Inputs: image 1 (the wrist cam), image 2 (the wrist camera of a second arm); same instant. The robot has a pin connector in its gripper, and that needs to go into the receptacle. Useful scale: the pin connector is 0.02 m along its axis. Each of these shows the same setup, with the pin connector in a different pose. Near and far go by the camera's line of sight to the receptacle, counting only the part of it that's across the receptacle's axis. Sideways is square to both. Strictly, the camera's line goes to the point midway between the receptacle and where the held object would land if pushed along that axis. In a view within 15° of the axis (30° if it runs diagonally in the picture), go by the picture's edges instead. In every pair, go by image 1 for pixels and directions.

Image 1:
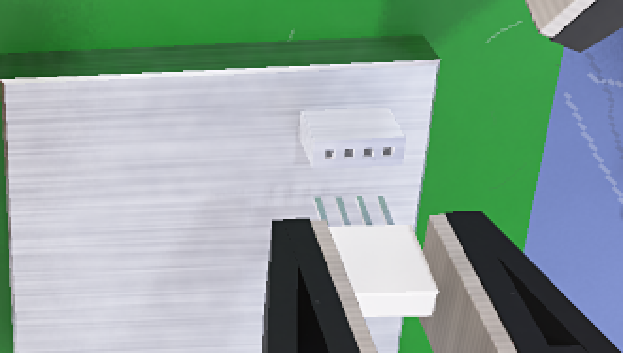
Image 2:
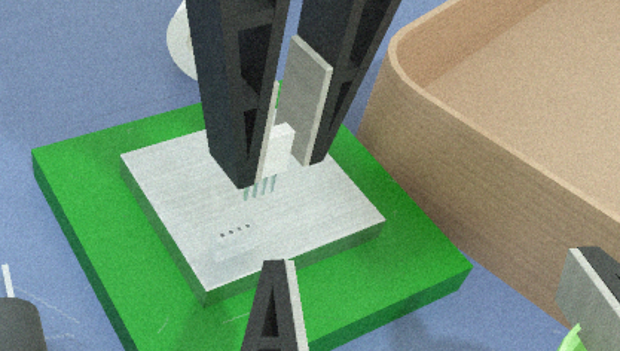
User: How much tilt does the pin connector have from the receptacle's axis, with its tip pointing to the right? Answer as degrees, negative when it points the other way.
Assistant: +4
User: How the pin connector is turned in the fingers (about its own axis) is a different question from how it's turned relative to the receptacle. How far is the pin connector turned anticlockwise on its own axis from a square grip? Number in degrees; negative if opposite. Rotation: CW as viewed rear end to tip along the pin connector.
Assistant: 0
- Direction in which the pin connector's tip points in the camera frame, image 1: [0.03, -0.57, 0.82]

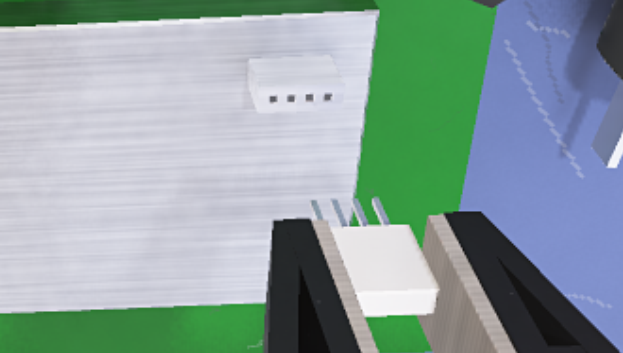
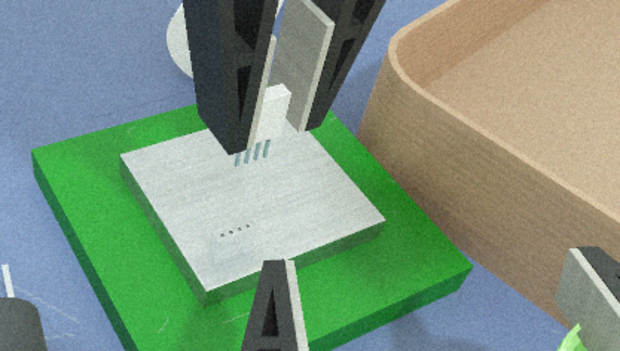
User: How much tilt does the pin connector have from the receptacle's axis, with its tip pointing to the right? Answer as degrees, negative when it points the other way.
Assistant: 0
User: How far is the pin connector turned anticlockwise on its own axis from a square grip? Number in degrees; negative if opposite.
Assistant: 0
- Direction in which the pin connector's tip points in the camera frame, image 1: [0.00, -0.55, 0.84]

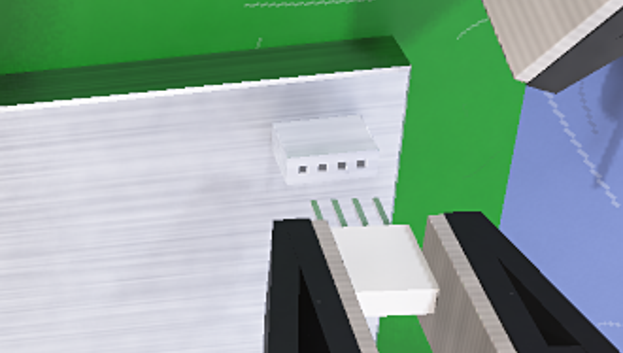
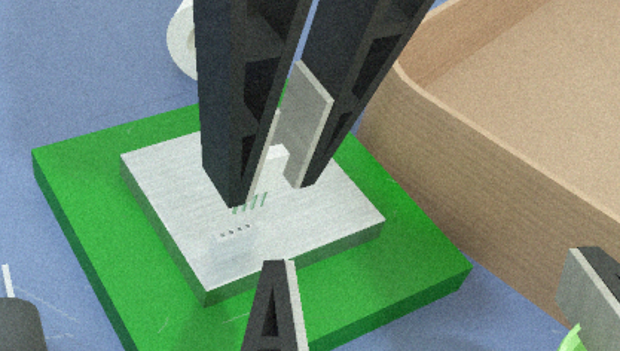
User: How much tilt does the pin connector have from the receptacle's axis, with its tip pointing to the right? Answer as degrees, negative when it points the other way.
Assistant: +2
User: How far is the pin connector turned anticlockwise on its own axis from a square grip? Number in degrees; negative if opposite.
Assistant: 0
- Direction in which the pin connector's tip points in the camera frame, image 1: [0.00, -0.55, 0.84]

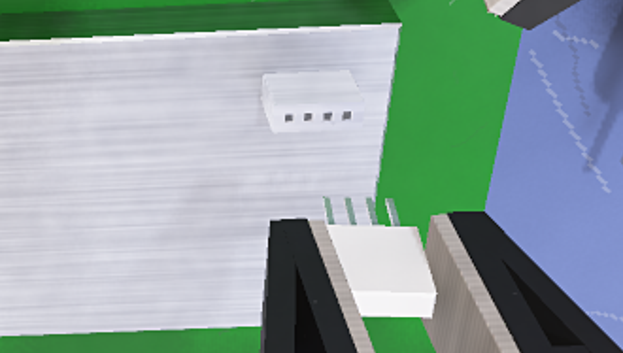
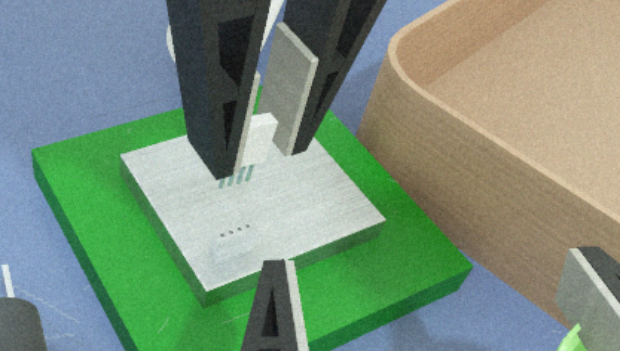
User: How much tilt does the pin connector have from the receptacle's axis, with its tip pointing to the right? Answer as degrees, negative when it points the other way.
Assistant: +6
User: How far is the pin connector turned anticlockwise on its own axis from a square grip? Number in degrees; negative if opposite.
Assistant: 0
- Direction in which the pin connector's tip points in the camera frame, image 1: [0.10, -0.56, 0.82]
